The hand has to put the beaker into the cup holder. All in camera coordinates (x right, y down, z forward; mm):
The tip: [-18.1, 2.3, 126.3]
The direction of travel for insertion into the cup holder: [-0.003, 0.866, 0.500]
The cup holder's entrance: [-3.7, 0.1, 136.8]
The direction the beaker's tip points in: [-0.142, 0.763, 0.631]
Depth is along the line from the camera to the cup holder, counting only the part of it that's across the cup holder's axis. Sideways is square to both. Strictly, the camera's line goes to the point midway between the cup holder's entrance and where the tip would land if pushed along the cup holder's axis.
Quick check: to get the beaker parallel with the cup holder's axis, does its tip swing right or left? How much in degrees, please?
7° right
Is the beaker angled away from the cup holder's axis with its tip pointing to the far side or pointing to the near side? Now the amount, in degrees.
10° to the far side
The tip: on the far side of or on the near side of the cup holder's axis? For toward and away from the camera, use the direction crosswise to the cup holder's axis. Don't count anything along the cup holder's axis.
near side
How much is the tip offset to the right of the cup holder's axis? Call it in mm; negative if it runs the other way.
-15.3
